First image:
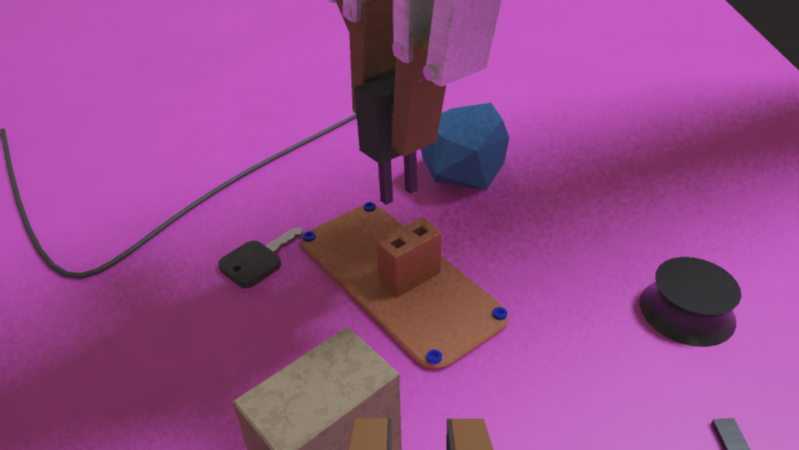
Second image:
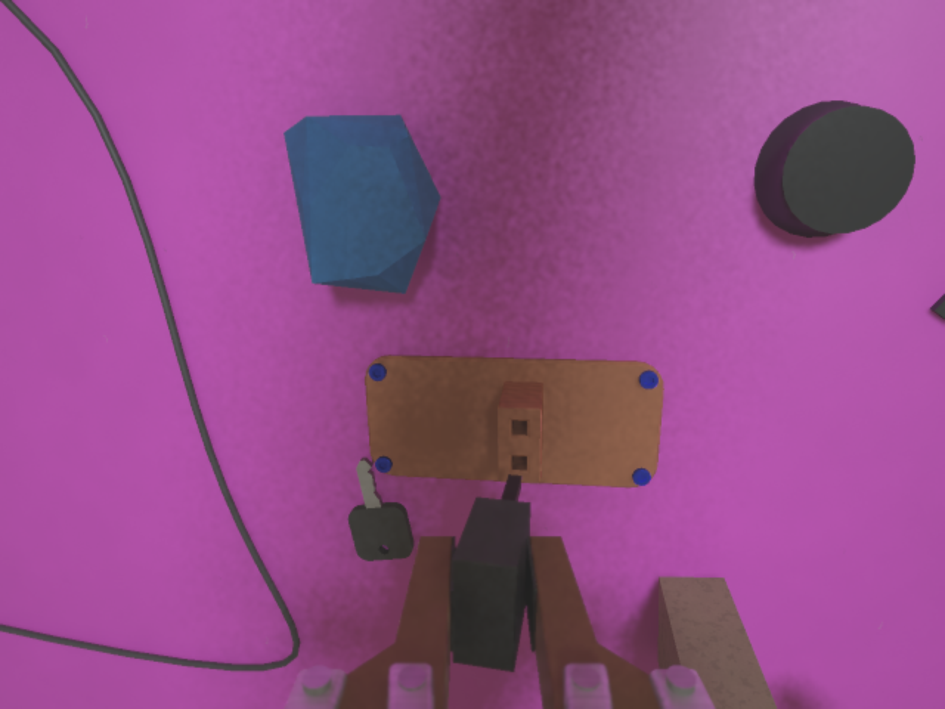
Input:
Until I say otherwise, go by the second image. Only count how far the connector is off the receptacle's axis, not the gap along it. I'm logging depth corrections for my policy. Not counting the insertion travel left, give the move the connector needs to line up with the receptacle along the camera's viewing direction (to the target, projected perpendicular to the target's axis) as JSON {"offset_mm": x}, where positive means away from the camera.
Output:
{"offset_mm": -4.8}
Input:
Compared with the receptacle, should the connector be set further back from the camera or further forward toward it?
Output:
Further forward
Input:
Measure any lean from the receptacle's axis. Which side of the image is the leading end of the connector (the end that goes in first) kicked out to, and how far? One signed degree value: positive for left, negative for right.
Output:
-4°
